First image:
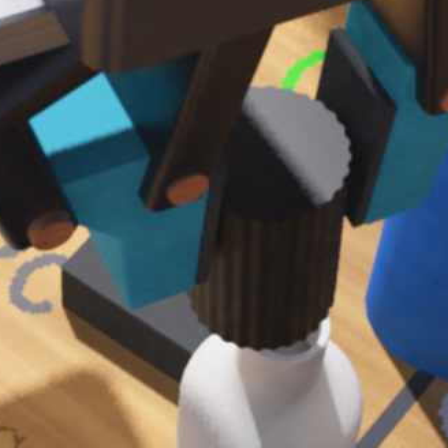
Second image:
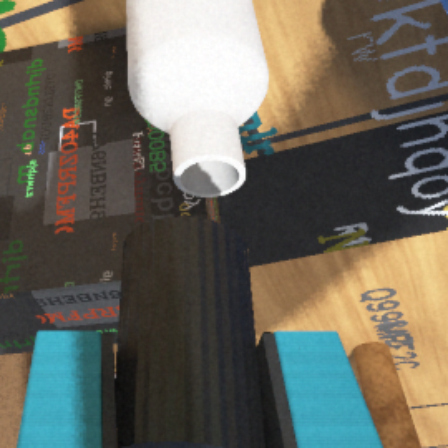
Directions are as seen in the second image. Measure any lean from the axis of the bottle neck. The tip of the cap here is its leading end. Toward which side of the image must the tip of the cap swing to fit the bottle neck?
Left
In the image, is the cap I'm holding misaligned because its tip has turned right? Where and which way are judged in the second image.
Yes
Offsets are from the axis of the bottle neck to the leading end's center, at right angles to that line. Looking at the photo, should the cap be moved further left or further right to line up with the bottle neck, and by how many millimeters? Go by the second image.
Further right, 5.2 mm
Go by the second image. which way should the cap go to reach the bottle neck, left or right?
right
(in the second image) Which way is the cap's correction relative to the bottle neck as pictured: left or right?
Right
